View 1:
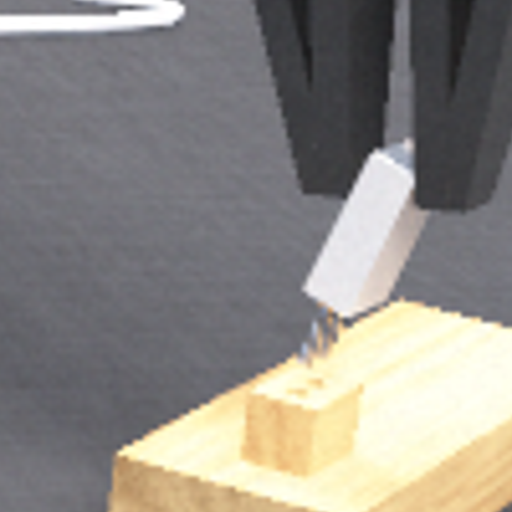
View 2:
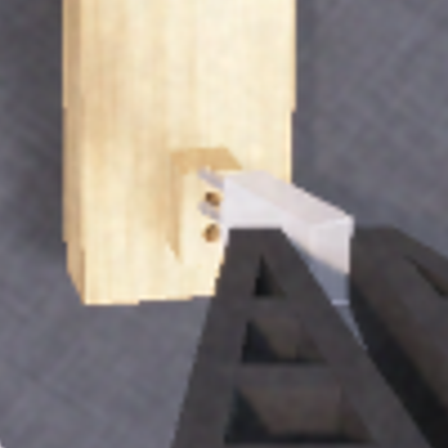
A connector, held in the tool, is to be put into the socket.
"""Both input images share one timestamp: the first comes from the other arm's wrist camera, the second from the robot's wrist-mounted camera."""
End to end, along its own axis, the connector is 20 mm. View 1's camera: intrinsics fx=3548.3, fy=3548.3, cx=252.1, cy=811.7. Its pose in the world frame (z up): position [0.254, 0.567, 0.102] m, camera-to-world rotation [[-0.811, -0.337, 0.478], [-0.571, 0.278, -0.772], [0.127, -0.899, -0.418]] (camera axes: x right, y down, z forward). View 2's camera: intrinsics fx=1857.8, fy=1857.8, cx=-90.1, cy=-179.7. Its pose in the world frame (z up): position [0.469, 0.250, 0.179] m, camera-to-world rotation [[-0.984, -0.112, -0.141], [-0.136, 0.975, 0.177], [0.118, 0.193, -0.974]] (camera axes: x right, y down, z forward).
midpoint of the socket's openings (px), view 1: (307, 386)
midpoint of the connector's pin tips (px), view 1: (312, 359)
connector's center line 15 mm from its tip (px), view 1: (386, 212)
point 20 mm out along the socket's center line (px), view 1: (338, 160)
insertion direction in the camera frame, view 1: [-0.13, 0.90, 0.42]
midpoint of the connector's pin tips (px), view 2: (203, 190)
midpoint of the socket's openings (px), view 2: (212, 218)
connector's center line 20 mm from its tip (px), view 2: (329, 262)
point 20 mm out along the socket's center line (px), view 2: (273, 307)
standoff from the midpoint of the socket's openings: 1 mm
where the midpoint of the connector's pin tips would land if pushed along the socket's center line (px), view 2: (199, 185)
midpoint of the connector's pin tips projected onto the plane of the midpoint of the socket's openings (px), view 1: (310, 373)
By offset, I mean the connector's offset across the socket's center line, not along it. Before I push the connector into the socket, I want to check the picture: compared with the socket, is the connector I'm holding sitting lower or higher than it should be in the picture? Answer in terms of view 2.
higher
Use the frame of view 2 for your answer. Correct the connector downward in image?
Yes
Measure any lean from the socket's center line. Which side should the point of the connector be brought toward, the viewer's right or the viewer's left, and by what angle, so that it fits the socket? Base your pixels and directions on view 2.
The viewer's right, 18°
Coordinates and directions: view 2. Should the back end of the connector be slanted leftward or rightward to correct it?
It should be slanted leftward.
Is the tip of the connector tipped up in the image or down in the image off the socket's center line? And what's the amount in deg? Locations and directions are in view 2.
down, 2°
